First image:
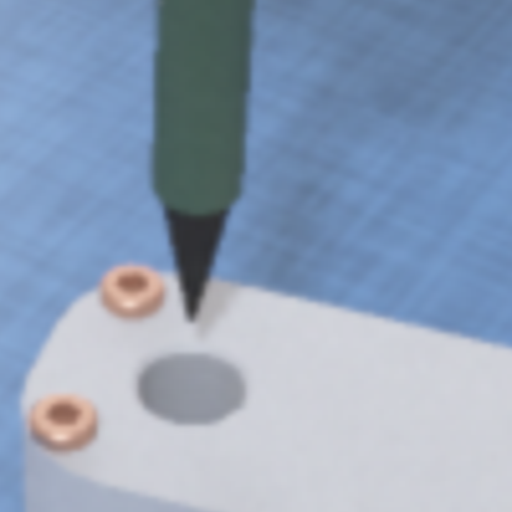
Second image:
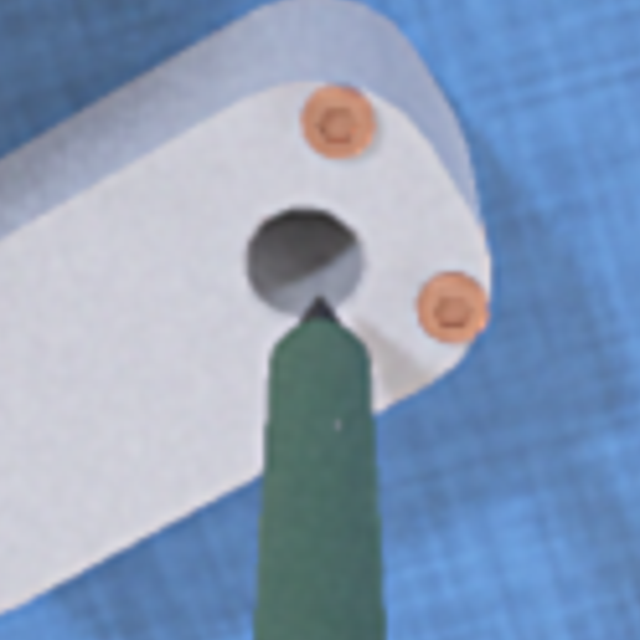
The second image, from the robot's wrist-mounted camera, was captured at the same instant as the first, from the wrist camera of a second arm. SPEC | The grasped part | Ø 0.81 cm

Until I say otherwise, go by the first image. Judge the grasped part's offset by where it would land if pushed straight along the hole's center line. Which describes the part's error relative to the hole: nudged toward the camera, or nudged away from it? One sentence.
It's nudged away from the camera.

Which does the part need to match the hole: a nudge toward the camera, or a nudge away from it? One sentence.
It needs a nudge toward the camera.
